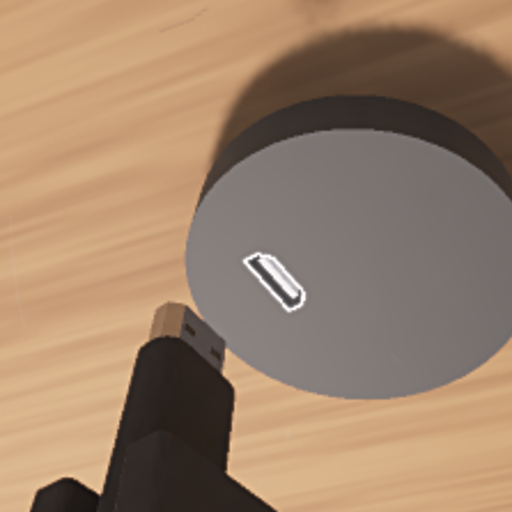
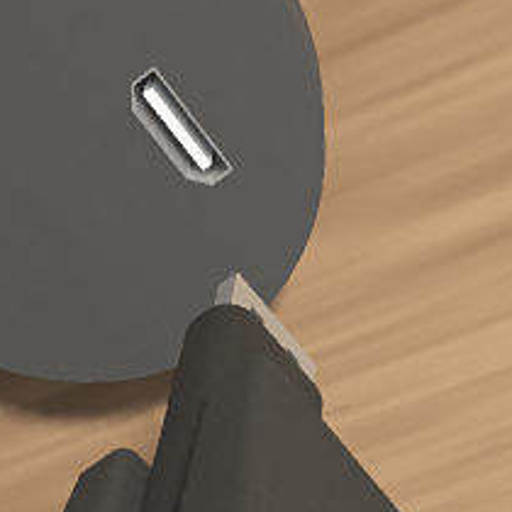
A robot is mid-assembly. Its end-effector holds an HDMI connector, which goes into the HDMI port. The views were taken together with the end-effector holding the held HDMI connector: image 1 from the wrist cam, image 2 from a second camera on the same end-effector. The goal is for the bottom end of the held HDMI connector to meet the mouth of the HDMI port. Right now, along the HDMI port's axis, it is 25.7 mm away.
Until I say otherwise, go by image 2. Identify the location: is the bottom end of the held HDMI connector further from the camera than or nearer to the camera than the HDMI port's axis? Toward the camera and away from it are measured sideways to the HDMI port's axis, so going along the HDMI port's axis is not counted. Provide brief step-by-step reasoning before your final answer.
Image 2: tip at [262, 328], HDMI port at [177, 132]
Image 1: tip at [195, 327], HDMI port at [277, 280]
Let g be the gap along the axis, d the offset away from image 2's camera, and s the offset to the right in image 2
s ≈ 12.3 mm
In image 2 it looks 17.8 mm out along the axis: 0.36 g + 0.93 d - 0.1 s = 17.8
In image 1 it looks 9.2 mm out along the axis: 0.67 g - 0.74 d - 0.03 s = 9.2
Solving: g = 25.8 mm, d = 10.5 mm
So: further
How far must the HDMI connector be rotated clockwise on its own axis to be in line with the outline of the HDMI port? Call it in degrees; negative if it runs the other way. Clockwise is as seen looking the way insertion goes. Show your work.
Across its tip, its midline runs from [221, 281] to [300, 372]
Matched to the HDMI port, that would run from [223, 280] to [298, 373]
So it's rolled about 2° anticlockwise
So: +2
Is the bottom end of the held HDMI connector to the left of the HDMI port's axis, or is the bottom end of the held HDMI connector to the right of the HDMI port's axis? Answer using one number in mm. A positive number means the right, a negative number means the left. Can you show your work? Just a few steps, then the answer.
Tip at [262, 328], HDMI port at [177, 132]
Gap along the axis ≈ 25.7 mm
Pushed straight in, it lands at [266, 230]
Its miss has a component of 99.4 px to the right
Scale that way ≈ 8.07 px/mm
Offset = 99.4 / 8.07 = 12.3 mm
So: +12.3
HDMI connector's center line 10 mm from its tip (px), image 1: [186, 377]
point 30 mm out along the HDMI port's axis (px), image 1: [258, 408]
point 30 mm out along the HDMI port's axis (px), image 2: [155, 240]
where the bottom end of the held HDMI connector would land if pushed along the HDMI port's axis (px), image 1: [221, 226]
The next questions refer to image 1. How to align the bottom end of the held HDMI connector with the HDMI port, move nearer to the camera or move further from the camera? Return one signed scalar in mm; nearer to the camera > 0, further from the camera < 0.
-10.3
